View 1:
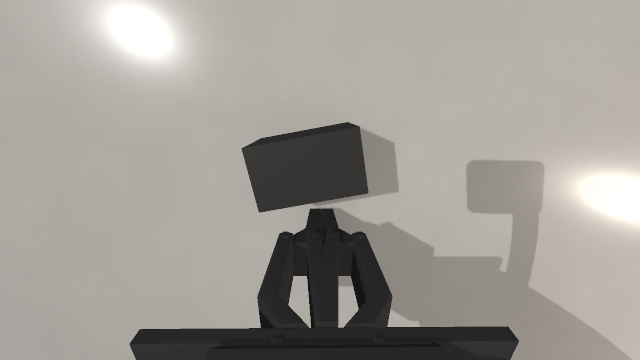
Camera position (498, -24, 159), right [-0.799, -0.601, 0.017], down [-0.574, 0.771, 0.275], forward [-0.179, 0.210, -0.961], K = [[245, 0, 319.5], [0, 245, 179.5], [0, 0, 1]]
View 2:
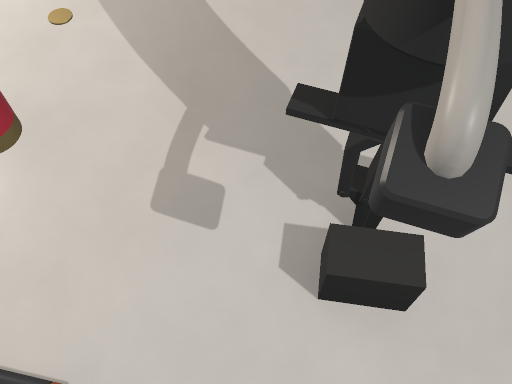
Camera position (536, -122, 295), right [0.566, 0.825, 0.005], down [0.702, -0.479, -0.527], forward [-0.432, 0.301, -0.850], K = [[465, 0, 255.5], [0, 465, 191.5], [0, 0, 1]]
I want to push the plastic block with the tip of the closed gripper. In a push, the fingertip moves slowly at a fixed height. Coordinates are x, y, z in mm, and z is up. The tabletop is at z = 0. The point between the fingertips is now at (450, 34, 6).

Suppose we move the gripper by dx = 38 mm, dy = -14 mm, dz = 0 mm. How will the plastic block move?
It slides, and turns clockwise by about 10° (seen from above).
